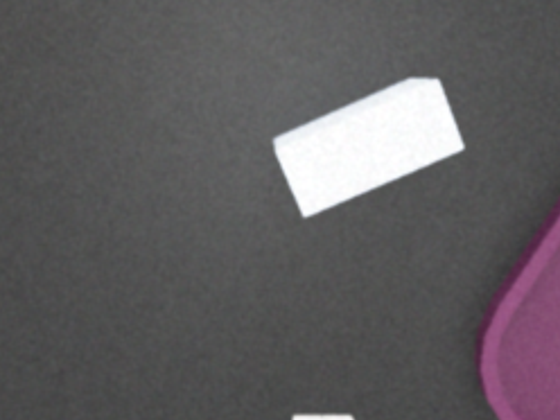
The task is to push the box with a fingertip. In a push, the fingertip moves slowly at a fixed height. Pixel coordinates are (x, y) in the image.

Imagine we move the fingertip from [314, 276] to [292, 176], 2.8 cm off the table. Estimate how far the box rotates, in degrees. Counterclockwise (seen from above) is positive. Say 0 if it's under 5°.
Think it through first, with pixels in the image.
In the image, it goes mostly up.
The center of mass is at [360, 143].
The push's line passes left of the center of mass.
Pushing up, left of the center of mass, turns it clockwise.
Answer: -26
